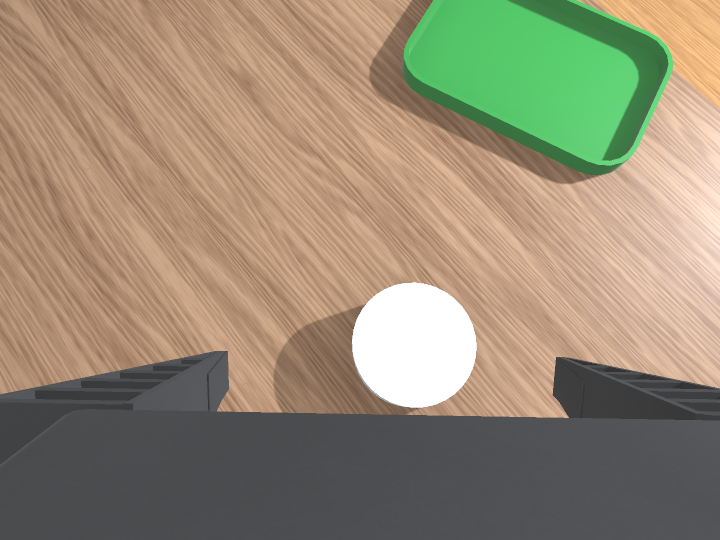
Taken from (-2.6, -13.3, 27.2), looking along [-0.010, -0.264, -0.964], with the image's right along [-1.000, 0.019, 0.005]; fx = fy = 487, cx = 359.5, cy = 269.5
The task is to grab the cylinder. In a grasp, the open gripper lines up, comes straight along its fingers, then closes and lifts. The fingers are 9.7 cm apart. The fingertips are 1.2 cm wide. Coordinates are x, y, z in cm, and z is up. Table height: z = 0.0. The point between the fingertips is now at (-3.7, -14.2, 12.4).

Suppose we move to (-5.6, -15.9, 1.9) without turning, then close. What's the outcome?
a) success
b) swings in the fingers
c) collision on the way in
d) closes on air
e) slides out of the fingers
a

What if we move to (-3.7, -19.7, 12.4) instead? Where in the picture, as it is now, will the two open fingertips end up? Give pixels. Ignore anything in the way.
(237, 198) and (533, 204)
